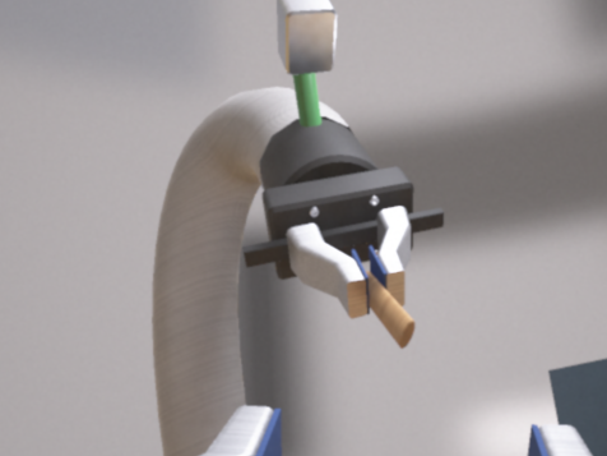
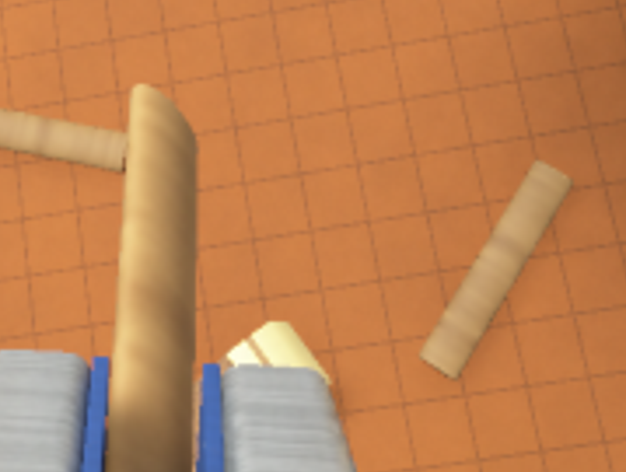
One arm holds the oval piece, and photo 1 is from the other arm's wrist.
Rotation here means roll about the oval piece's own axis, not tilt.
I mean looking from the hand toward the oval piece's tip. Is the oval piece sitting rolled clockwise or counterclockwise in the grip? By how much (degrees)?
counterclockwise, 30 degrees
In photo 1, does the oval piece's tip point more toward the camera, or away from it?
toward
